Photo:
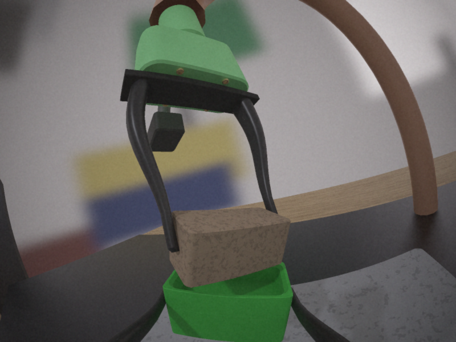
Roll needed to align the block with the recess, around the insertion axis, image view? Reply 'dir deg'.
cw 38
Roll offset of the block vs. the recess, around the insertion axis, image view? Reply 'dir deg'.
ccw 38
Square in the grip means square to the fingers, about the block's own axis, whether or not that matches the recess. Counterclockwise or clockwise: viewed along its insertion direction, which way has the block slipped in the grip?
It has slipped clockwise in the grip.
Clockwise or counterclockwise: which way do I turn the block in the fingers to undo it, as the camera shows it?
counterclockwise
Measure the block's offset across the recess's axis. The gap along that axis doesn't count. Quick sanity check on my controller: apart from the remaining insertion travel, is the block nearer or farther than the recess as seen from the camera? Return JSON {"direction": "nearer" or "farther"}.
{"direction": "nearer"}
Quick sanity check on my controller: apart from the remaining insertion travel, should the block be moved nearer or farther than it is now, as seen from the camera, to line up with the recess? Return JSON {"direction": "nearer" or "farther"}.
{"direction": "farther"}
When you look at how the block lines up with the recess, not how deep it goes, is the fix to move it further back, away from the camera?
Yes
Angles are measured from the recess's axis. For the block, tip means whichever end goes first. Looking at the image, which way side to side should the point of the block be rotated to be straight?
Right
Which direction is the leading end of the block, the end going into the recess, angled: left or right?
left
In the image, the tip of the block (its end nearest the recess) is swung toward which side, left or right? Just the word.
left
